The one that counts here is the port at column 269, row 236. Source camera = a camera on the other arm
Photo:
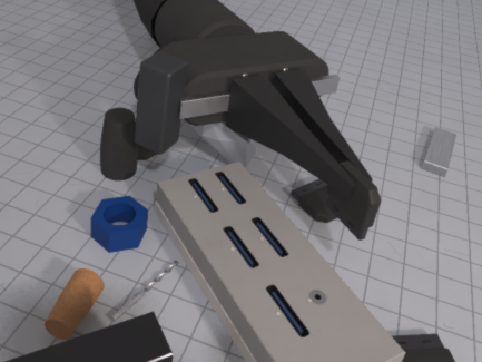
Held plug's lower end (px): (344, 221)
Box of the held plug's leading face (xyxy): [324, 202, 366, 241]
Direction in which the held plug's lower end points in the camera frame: [-0.13, 0.85, 0.50]
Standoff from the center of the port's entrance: 16.9 mm
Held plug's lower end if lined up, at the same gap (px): (273, 215)
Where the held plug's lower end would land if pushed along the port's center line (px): (338, 241)
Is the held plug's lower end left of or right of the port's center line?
Right
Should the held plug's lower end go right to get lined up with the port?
No
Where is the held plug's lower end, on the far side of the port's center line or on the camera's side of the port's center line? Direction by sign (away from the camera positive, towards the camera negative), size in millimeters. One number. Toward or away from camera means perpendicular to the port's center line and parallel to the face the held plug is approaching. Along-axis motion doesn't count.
13.3
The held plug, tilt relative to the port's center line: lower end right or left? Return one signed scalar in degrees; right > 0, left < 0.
-0.2
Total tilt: 1.0 deg
